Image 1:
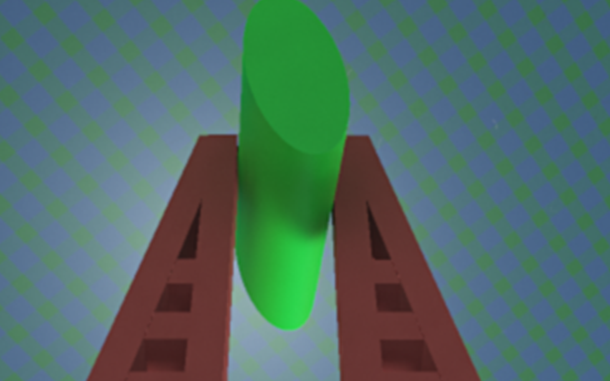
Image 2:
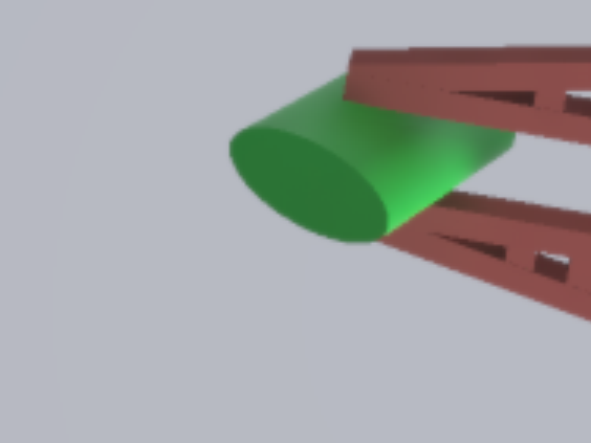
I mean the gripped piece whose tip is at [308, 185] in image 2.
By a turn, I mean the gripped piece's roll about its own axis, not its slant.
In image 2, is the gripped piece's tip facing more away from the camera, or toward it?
toward

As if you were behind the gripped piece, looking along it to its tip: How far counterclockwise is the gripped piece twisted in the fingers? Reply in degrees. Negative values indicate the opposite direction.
13

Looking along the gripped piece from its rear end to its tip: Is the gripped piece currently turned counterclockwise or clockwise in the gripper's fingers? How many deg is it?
13 degrees counterclockwise

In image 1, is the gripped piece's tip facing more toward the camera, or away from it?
away
